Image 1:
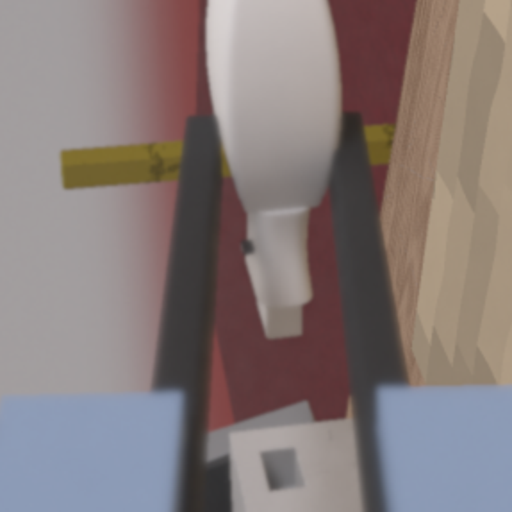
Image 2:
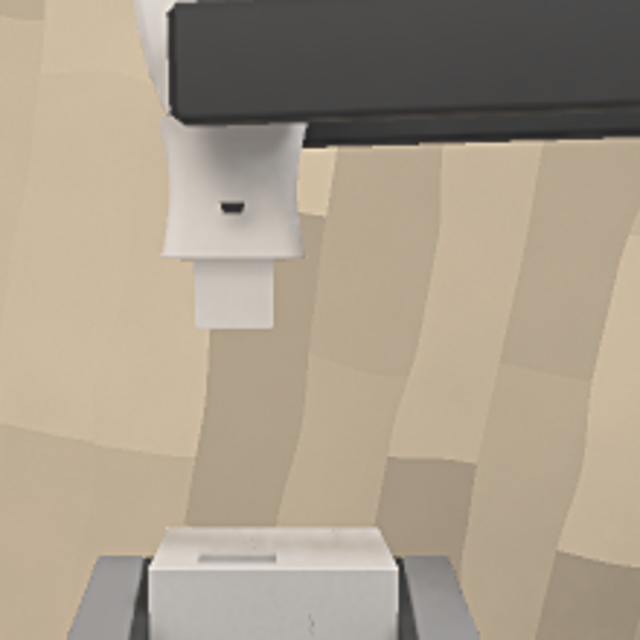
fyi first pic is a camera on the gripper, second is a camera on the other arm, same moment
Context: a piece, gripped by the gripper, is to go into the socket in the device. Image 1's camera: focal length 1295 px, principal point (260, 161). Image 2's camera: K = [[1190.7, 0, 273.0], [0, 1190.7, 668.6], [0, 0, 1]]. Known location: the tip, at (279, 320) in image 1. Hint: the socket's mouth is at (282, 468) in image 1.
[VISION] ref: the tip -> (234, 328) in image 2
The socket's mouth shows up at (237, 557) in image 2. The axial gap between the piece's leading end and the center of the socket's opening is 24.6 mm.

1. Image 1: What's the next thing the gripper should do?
It's lined up and straight, so slide it straight in.
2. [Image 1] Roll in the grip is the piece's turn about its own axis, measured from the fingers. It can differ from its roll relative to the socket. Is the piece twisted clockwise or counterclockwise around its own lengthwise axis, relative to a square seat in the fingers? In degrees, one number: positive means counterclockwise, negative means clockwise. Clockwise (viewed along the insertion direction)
+8.9
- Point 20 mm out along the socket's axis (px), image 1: (280, 349)
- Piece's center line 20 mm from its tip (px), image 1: (274, 186)
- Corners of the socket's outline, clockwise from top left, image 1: (260, 451), (294, 446), (305, 486), (269, 490)
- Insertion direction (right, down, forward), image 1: [0.02, 0.90, 0.44]
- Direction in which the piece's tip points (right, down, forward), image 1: [0.03, 0.90, 0.44]
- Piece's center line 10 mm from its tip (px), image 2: (233, 227)
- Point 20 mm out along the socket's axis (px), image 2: (235, 373)
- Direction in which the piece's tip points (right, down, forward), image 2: [0.00, 0.95, 0.30]
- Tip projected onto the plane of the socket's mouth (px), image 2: (236, 557)
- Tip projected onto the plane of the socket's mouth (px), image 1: (282, 468)
